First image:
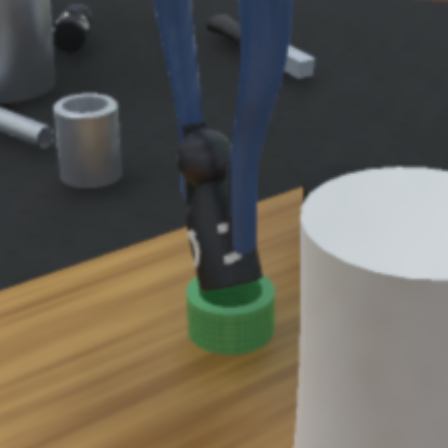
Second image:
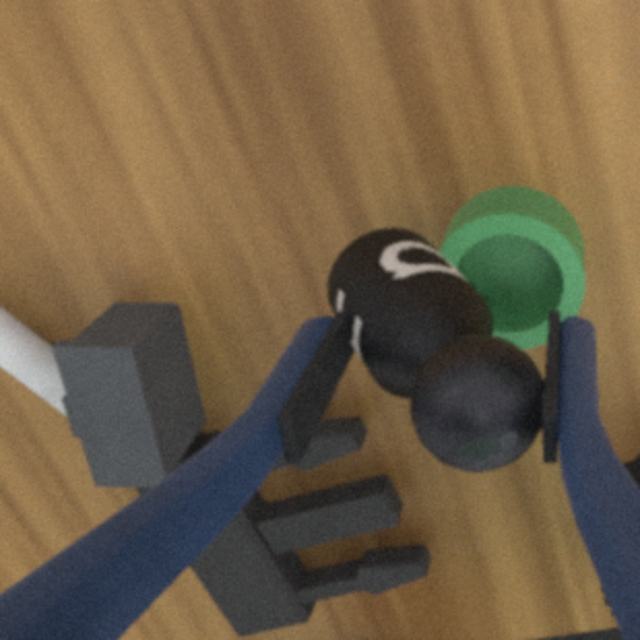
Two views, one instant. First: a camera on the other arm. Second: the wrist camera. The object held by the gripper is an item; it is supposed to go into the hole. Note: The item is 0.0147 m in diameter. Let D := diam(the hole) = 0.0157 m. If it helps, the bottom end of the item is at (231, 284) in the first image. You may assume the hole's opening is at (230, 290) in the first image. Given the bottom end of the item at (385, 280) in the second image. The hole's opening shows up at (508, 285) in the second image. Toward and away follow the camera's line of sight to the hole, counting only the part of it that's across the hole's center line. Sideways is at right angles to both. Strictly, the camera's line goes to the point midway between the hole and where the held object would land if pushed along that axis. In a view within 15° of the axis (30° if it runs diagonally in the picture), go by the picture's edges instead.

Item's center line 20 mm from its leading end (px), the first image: (214, 198)
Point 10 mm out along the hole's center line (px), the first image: (230, 254)
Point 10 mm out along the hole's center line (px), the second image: (502, 319)
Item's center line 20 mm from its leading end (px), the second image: (444, 357)
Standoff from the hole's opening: 11.3 mm
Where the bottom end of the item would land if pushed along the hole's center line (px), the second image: (403, 244)
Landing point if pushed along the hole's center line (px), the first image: (232, 326)
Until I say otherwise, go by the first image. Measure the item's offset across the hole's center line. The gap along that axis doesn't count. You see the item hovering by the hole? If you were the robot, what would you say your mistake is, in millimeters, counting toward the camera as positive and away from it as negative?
+15.7 mm
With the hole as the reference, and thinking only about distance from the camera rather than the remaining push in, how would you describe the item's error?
Closer to the camera than the target
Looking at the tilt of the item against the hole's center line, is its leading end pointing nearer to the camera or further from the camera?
Nearer
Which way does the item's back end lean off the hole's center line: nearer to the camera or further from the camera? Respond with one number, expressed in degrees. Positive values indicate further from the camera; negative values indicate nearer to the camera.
28
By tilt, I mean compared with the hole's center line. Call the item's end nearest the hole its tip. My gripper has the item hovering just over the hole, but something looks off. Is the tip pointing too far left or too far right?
Too far right.
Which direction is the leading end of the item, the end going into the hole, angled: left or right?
right
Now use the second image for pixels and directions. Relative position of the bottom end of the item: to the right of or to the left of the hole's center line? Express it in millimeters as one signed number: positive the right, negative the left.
-15.7
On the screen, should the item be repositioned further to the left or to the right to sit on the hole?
It should be repositioned further to the right.
